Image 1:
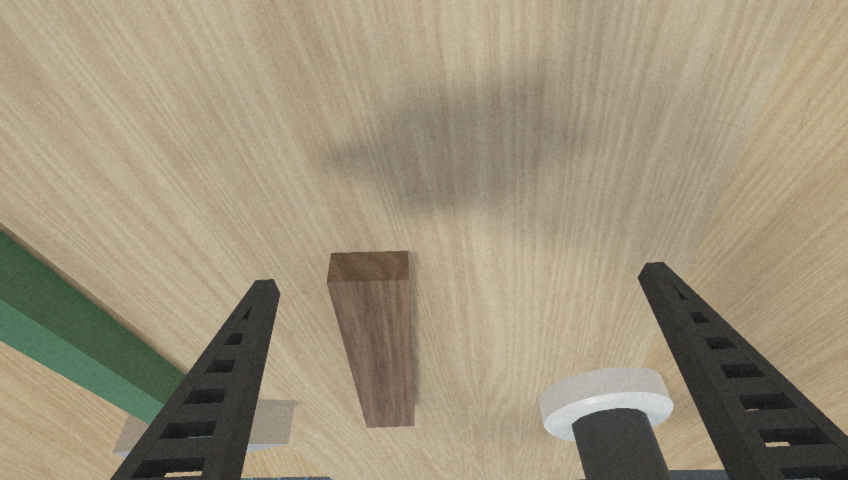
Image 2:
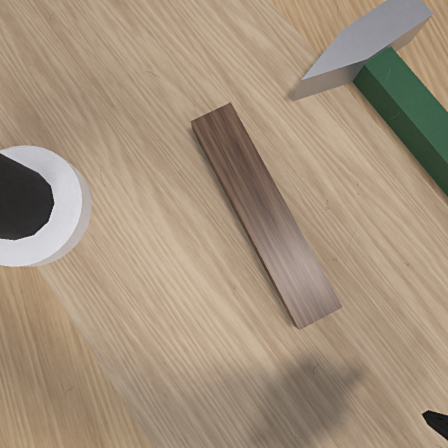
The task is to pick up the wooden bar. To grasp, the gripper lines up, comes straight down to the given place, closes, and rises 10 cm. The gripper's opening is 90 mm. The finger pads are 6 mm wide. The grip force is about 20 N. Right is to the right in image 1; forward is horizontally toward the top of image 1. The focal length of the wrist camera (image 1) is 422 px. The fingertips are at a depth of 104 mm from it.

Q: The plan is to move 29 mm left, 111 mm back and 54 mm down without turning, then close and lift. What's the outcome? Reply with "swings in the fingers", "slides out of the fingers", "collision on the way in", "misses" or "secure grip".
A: secure grip

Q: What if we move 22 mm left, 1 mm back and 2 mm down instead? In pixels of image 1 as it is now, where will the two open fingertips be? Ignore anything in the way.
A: (191, 285) and (553, 269)

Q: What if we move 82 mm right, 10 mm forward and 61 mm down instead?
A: (556, 111) and (824, 100)
